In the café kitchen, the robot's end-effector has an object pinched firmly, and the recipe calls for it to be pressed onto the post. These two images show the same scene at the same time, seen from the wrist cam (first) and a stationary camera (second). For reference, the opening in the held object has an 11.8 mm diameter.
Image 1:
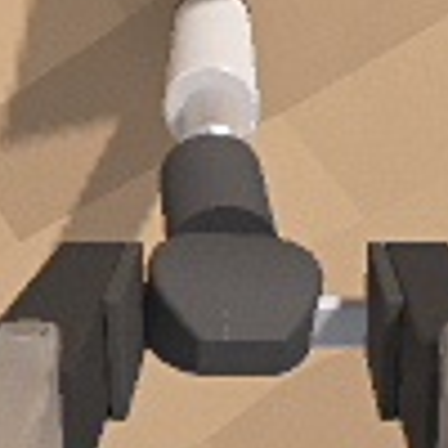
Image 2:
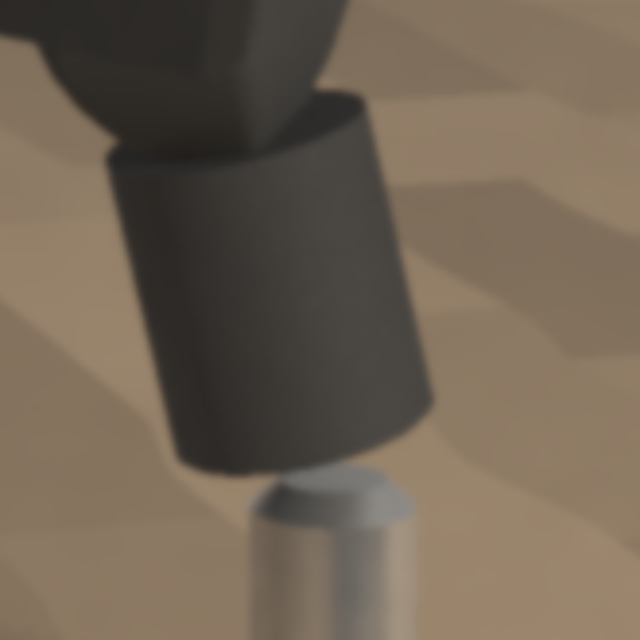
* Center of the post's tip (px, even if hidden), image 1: (210, 158)
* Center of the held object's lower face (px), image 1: (210, 175)
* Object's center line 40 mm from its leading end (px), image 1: (237, 337)
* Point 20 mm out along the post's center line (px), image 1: (209, 207)
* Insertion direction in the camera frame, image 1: [-0.04, -0.46, 0.89]
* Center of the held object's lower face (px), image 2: (304, 428)
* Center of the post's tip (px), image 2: (332, 477)
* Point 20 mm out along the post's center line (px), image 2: (333, 179)
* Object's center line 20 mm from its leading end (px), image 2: (237, 140)
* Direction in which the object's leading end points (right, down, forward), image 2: [0.24, 0.95, 0.19]
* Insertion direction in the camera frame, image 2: [0.01, 0.99, 0.16]
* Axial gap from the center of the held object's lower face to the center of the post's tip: 3.2 mm
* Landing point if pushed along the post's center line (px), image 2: (304, 475)
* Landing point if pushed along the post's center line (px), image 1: (210, 168)
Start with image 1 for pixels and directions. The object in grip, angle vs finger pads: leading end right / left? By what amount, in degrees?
Left, 8°
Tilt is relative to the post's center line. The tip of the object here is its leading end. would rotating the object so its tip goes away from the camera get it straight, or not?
yes
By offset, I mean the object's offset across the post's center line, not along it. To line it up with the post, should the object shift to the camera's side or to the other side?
the camera's side
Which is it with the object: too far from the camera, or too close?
Too far from the camera, 1.8 mm.
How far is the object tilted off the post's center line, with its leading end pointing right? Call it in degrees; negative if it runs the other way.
-6
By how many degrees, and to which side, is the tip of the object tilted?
6° to the left
